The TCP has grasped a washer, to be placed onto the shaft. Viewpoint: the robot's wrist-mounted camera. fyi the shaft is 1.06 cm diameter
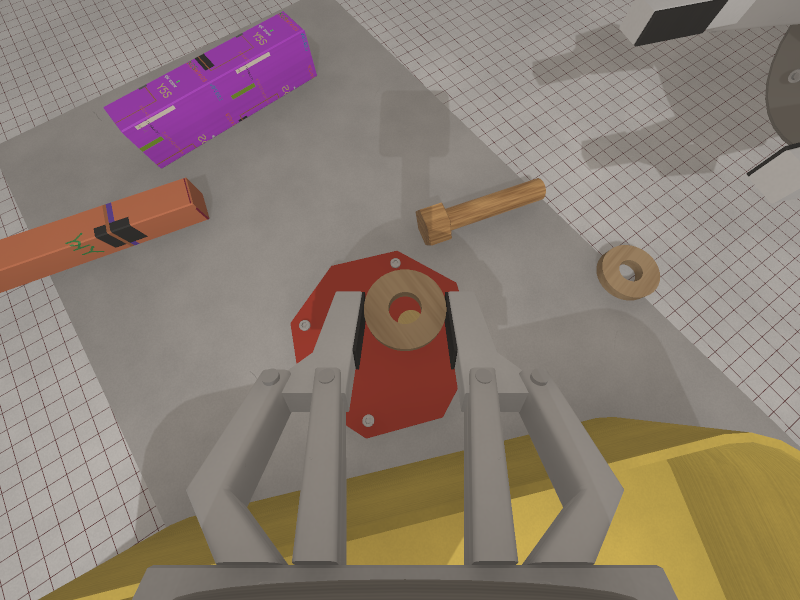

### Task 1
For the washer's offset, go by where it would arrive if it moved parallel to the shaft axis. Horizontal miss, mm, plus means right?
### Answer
-2 mm
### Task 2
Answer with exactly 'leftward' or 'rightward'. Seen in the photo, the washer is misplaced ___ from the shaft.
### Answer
leftward
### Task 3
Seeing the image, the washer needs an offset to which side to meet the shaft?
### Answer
The right
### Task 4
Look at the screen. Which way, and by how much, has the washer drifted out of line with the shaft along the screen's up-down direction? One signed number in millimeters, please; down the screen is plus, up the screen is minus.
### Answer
-2 mm
